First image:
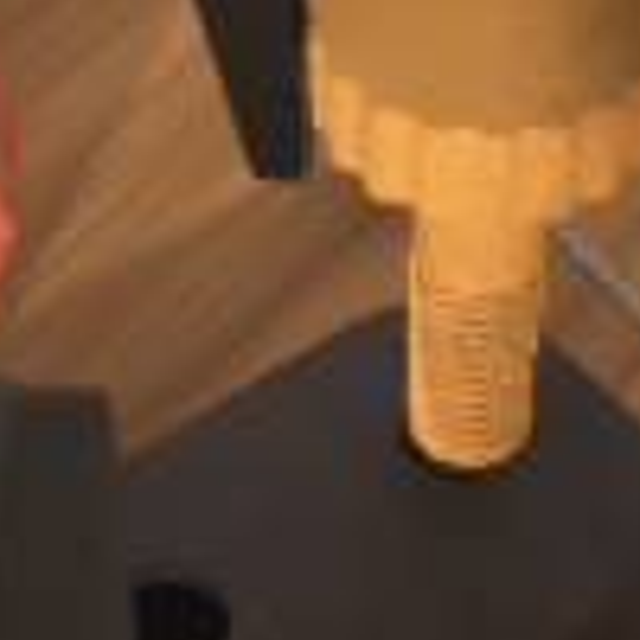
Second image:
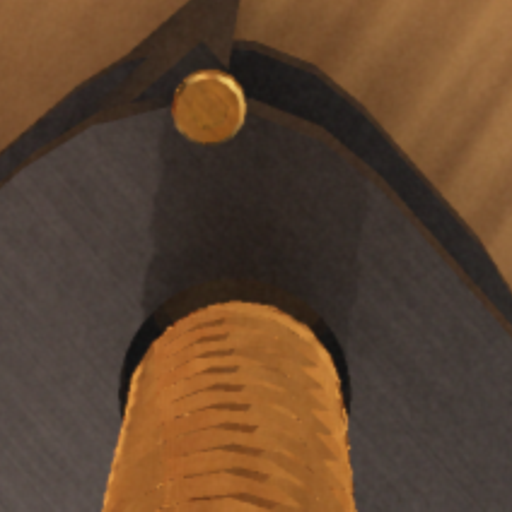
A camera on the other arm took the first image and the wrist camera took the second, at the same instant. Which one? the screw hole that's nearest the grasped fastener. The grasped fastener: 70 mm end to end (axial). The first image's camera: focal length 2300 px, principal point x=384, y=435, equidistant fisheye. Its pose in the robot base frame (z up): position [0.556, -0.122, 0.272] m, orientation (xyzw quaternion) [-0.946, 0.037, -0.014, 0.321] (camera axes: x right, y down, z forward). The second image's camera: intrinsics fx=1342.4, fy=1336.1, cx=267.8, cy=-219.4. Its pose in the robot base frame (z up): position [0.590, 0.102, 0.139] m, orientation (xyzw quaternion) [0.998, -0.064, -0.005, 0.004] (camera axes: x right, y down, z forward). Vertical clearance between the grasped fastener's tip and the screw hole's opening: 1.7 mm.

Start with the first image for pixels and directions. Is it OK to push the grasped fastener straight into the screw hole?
Yes. It's lined up and straight, so slide it straight in.
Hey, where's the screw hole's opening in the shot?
x=466, y=427
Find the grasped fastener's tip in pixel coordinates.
x=468, y=419
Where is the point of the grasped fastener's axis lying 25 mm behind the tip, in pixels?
x=475, y=290
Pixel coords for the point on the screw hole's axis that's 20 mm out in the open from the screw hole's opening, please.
x=471, y=326
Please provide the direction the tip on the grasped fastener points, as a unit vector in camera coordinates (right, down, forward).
[-0.01, 0.61, 0.79]
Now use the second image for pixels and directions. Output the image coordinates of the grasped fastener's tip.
x=237, y=404
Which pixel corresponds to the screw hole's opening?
x=234, y=393
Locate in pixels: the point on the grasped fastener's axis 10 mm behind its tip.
x=233, y=476
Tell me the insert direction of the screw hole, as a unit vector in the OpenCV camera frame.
[0.01, -0.01, 1.00]
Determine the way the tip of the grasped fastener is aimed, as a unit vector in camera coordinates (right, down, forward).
[0.01, -0.01, 1.00]
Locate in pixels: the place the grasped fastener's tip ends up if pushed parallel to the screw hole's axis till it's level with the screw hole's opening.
x=238, y=393
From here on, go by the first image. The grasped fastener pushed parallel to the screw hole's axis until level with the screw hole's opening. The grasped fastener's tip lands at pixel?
x=468, y=427
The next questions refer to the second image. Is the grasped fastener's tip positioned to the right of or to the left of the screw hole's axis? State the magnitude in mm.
0.2 mm right
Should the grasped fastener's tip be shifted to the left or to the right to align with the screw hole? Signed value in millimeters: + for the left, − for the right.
+0.2
